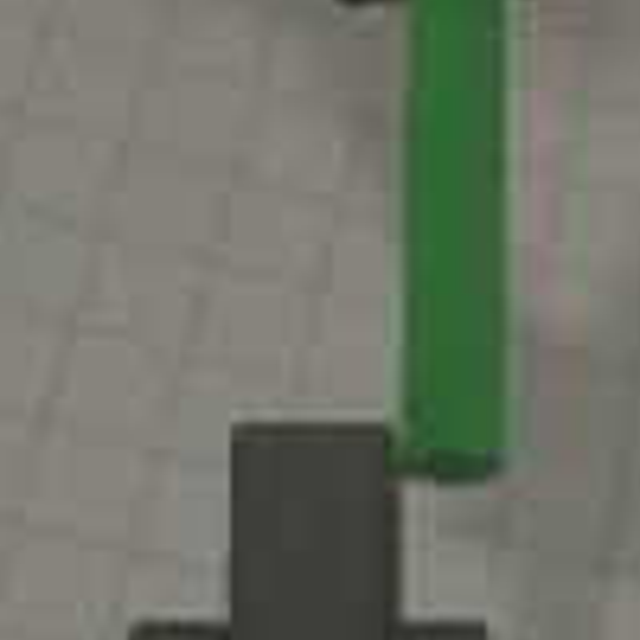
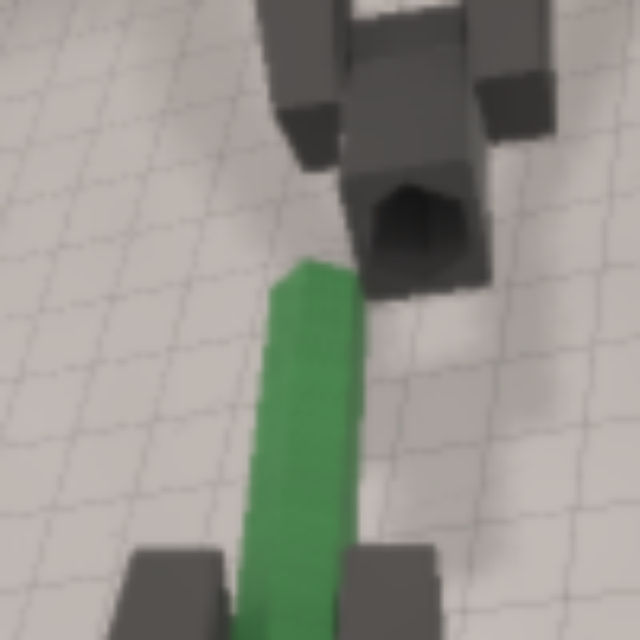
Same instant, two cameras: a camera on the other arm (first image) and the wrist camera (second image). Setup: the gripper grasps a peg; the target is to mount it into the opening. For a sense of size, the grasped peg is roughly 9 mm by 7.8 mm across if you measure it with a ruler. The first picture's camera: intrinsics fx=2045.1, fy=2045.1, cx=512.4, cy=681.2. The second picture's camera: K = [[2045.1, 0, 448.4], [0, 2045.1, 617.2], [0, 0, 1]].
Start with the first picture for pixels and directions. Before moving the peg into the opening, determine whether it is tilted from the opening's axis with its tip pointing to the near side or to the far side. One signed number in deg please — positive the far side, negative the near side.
0.0

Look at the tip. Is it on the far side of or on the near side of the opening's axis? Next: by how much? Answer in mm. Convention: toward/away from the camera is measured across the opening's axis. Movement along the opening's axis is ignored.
far side, 4.5 mm

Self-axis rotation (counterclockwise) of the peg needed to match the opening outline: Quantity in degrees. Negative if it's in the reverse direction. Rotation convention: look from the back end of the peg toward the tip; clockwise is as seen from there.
-5.1
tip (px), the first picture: (451, 471)
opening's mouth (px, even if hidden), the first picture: (320, 452)
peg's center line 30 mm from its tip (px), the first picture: (453, 115)
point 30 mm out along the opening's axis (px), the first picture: (328, 86)
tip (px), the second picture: (320, 298)
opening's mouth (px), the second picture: (416, 233)
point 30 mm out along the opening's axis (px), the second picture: (411, 445)
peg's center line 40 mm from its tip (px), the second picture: (294, 598)
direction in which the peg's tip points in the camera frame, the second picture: [0.00, -0.68, 0.73]
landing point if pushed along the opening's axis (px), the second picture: (320, 297)
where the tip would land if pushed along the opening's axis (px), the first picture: (451, 472)
